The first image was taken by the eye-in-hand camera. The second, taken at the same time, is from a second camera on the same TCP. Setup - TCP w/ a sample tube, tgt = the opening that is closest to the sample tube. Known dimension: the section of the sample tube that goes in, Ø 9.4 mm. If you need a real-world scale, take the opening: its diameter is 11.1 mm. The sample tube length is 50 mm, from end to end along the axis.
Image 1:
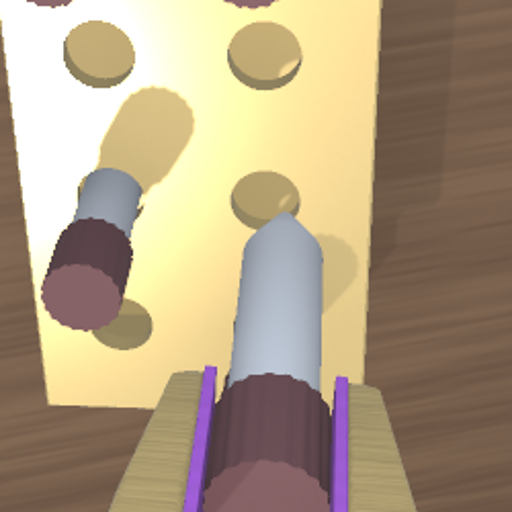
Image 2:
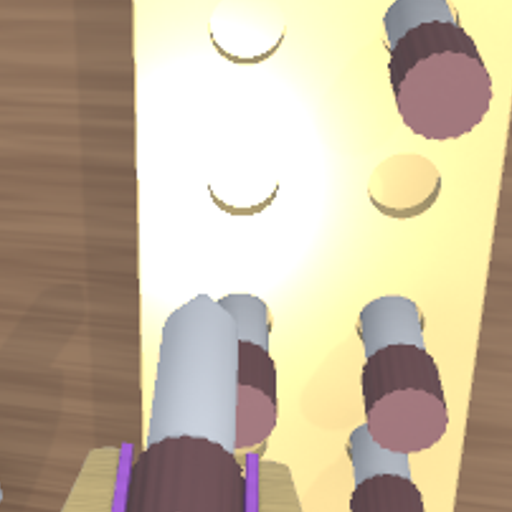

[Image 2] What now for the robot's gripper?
Move the sample tube 4.9 mm right and 2.5 mm to the far side. Then slide it straight in.
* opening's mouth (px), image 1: (264, 56)
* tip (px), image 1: (285, 220)
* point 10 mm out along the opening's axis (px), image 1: (260, 86)
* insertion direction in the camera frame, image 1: [0.10, -0.56, 0.82]
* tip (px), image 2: (203, 301)
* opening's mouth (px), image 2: (243, 184)
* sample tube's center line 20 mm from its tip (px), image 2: (195, 387)
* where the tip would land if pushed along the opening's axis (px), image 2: (212, 169)
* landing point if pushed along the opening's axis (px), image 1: (296, 72)
